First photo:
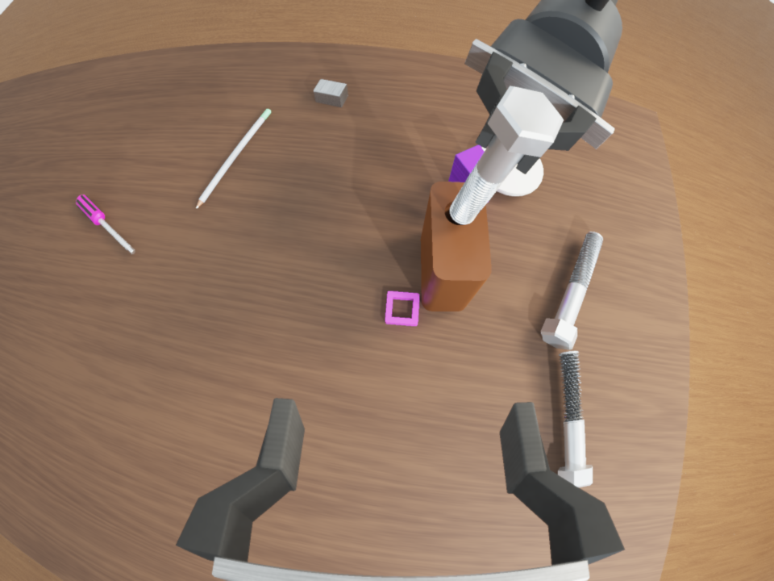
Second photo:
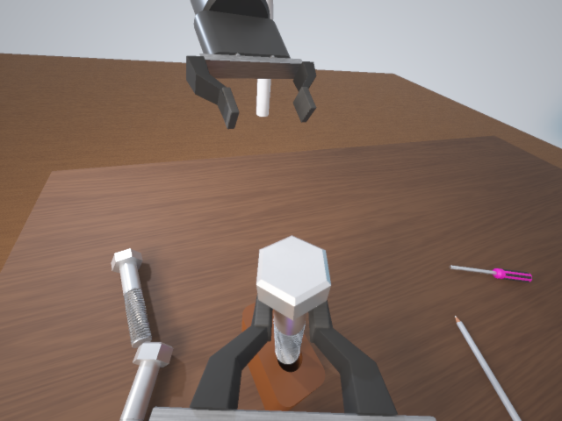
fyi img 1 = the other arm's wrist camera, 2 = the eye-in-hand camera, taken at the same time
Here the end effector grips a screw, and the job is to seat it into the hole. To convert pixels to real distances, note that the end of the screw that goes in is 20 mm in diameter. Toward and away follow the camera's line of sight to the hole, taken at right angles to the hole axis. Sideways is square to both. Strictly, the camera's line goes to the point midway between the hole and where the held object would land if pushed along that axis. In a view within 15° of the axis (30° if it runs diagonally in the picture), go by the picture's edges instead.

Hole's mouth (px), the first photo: [458, 212]
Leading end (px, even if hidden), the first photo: [462, 212]
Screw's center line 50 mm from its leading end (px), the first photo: [484, 180]
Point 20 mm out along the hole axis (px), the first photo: [463, 199]
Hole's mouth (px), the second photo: [289, 356]
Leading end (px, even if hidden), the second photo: [287, 350]
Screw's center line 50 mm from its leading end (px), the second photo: [289, 327]
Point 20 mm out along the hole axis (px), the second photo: [293, 349]
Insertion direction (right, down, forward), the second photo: [-0.13, 0.72, 0.69]
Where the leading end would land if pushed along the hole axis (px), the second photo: [286, 353]
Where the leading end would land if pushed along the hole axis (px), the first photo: [460, 217]
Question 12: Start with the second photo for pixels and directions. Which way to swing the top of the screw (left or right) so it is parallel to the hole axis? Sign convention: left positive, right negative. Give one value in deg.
-6
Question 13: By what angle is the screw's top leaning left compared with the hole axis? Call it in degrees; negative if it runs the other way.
6
